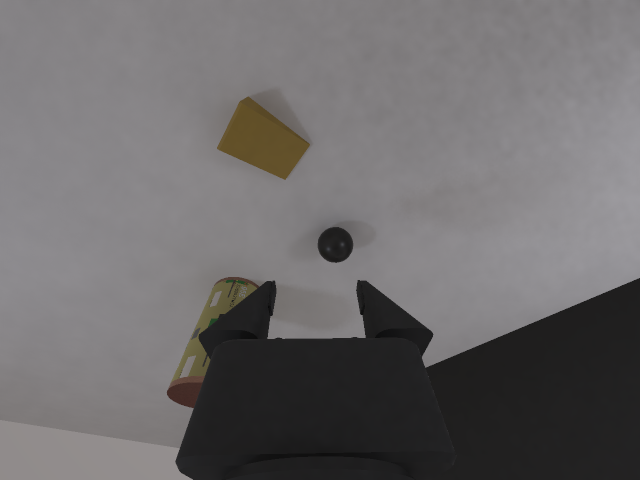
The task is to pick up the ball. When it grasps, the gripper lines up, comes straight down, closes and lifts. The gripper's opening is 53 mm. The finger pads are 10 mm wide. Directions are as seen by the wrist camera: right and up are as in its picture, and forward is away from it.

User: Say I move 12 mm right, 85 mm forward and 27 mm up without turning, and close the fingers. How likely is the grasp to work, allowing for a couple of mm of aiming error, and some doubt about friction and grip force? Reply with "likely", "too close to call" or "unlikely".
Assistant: likely

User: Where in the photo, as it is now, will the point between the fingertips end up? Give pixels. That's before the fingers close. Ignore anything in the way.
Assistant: (329, 242)

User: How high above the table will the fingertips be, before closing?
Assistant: 20 mm

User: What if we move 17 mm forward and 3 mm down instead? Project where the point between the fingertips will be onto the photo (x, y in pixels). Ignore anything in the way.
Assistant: (316, 284)

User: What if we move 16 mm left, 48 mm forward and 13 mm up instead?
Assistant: (298, 259)

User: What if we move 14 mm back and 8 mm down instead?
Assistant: (316, 302)

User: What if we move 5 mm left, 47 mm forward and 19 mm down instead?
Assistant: (311, 297)
